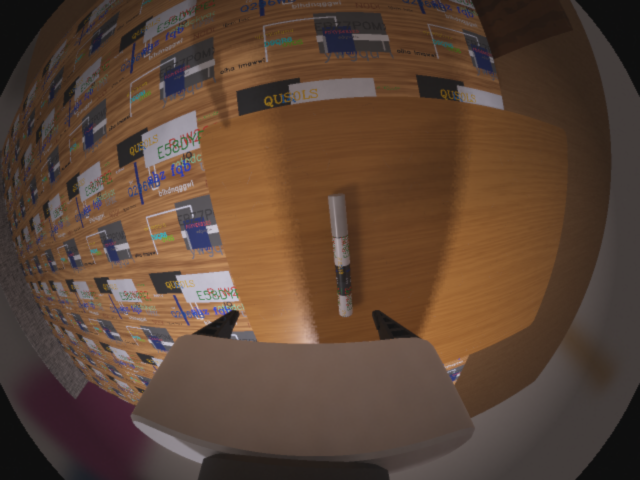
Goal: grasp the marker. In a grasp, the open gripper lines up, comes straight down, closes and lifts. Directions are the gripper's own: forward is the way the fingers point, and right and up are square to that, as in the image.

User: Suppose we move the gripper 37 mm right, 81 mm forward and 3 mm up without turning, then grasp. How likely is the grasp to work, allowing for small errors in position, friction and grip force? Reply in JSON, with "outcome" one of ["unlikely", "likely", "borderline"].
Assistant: {"outcome": "likely"}
